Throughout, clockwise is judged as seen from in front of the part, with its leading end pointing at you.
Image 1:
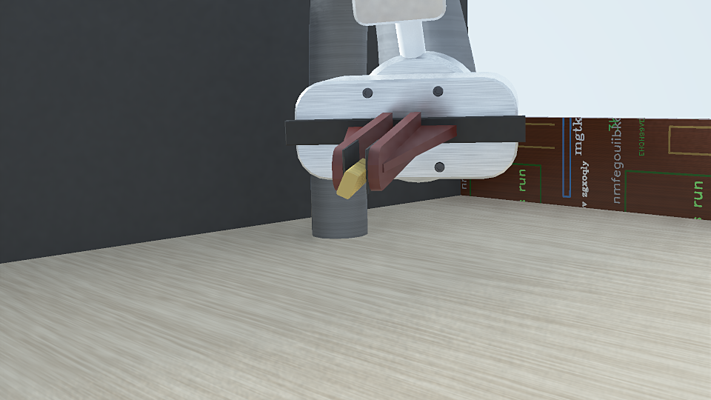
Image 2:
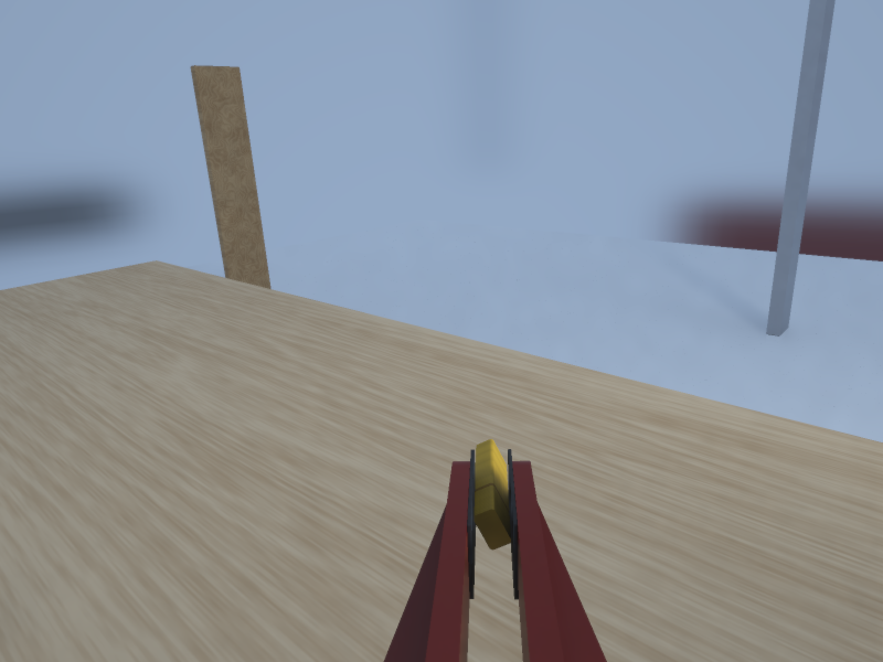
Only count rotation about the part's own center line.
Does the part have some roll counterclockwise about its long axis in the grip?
no
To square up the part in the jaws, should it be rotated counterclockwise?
yes
